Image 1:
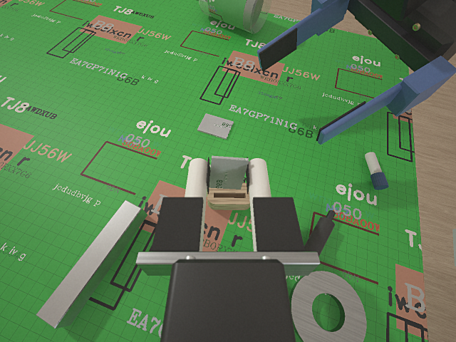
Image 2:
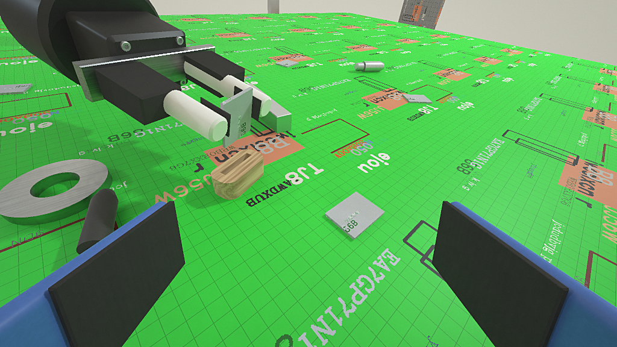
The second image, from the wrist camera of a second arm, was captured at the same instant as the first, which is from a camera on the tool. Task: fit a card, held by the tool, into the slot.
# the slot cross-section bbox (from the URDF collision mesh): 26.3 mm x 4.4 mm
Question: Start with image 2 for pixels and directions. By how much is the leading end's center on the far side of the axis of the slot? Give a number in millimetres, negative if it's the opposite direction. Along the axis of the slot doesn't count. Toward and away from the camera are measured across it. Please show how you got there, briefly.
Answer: Image 2: leading end at x=237, y=138, slot at x=236, y=163
Image 1: leading end at x=224, y=187, slot at x=229, y=195
Let g be the gap along the axis, d the offset away from image 2's camera, and s the offset to the right in image 2
s ≈ 2.5 mm
In image 2 it looks 16.1 mm out along the axis: 0.8 g + 0.6 d - 0.01 s = 16.1
In image 1 it looks 5.1 mm out along the axis: 0.38 g - 0.74 d + 0.56 s = 5.1
Solving: g = 17.3 mm, d = 3.9 mm
=> 3.9
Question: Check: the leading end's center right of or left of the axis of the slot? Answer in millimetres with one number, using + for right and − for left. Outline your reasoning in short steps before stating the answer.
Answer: Leading end at x=237, y=138, slot at x=236, y=163
Gap along the axis ≈ 17.2 mm
Pushed straight in, it lands at x=240, y=159
Its miss has a component of 3.8 px right
Scale that way ≈ 1.52 px/mm
Offset = 3.8 / 1.52 = 2.5 mm
=> 2.5
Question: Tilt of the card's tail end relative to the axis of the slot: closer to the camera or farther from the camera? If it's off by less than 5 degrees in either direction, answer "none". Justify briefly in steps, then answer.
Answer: If it were straight, the card would be seen about 59° from end-on
It's seen about 47° from end-on
Its tail end leans 59 - 47 = 12° closer to the camera, so its leading end points farther from the camera
=> closer
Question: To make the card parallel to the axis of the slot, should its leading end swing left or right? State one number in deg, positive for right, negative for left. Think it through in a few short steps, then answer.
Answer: Leading end at x=237, y=138
30 mm back along its center line: x=237, y=98
If it were straight, that would be at x=231, y=92
The difference has a component of 5.5 px right
At about 1.86 px/mm, that's 5.5 / 1.86 = 3.0 mm
Its tail end leans asin(3.0 / 30) = 6° that way, so its leading end points left
=> 6
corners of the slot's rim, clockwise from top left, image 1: x=213, y=192, x=245, y=193, x=245, y=198, x=213, y=197
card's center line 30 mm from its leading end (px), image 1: x=230, y=160
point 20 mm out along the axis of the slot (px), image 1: x=231, y=185
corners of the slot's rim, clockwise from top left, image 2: x=220, y=172, x=246, y=152, x=251, y=154, x=225, y=174
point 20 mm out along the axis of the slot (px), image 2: x=233, y=137
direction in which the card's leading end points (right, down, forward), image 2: [-0.23, 0.62, 0.75]
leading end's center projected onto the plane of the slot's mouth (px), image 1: x=224, y=196
